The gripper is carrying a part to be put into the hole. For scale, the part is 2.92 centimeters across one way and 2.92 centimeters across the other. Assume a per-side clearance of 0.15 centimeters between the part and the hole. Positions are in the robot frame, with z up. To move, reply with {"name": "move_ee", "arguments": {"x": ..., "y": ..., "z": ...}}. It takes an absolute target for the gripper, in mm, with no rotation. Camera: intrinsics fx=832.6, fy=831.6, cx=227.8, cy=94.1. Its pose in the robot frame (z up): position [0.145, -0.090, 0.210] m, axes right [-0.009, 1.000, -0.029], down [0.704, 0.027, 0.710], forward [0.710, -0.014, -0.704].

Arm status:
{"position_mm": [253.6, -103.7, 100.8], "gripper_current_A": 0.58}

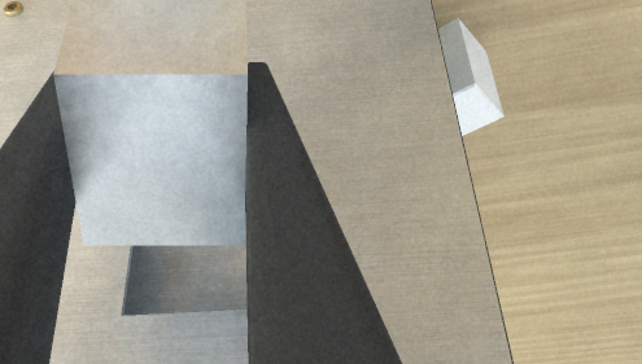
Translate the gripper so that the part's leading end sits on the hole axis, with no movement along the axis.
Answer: {"name": "move_ee", "arguments": {"x": 252.6, "y": -97.4, "z": 105.5}}
